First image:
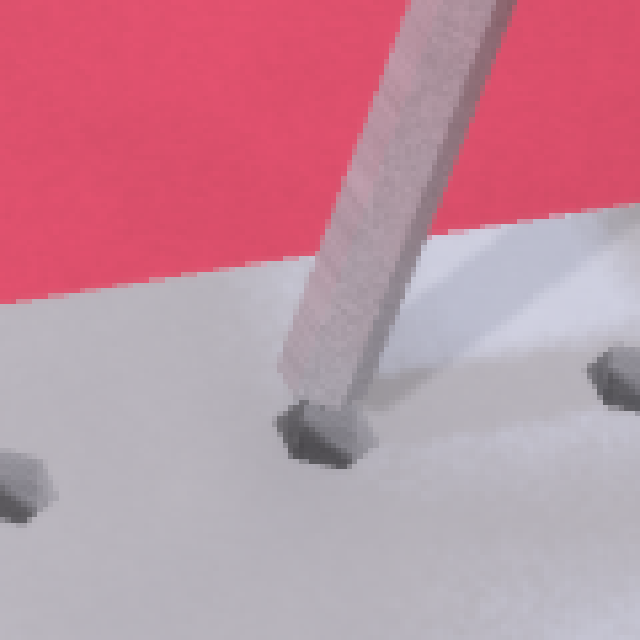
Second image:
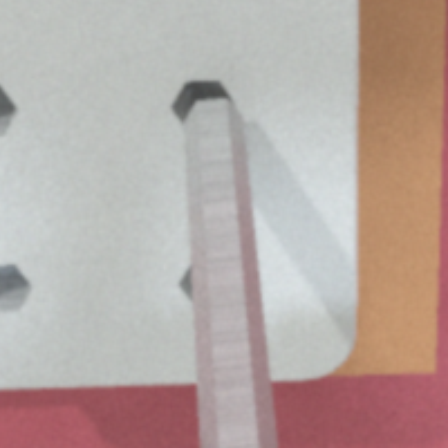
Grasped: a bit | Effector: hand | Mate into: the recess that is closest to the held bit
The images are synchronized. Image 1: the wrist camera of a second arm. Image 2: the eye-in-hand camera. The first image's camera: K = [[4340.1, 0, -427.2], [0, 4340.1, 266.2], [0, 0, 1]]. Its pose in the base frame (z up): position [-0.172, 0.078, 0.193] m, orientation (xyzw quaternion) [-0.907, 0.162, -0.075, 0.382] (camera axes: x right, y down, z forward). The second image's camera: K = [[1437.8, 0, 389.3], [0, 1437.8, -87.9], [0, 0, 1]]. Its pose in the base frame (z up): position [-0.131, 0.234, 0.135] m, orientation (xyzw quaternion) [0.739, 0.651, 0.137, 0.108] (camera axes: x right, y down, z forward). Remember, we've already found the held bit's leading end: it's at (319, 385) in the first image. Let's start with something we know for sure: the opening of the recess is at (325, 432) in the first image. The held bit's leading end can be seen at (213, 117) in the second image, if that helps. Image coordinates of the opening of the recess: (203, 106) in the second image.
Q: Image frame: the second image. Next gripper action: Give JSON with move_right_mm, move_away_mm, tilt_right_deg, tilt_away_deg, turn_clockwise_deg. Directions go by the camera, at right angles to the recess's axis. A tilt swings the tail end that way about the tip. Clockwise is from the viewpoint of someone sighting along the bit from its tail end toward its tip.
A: {"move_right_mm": -0.9, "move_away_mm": 0.5, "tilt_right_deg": -7, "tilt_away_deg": -11, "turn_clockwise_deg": 2}
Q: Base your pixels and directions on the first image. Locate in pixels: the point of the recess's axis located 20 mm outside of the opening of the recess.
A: (376, 167)
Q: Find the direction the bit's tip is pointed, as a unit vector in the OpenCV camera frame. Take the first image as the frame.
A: [-0.19, 0.79, 0.58]
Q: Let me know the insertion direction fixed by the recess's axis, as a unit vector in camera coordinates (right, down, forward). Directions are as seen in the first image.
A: [-0.01, 0.72, 0.70]
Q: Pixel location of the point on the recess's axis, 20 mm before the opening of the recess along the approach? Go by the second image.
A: (188, 227)
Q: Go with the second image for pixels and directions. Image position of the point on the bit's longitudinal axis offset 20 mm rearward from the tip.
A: (226, 285)
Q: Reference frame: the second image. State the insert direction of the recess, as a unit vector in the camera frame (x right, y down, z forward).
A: [-0.06, -0.34, 0.94]
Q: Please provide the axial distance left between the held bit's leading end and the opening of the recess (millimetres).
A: 3
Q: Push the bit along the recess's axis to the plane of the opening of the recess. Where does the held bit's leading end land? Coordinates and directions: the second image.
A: (214, 102)
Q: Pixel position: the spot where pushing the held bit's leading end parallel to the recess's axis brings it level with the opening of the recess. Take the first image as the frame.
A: (312, 420)
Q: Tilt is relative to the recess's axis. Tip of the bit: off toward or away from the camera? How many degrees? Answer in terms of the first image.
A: Toward, 11°
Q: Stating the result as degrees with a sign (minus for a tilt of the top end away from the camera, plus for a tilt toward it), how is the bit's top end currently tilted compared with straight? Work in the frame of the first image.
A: -11°
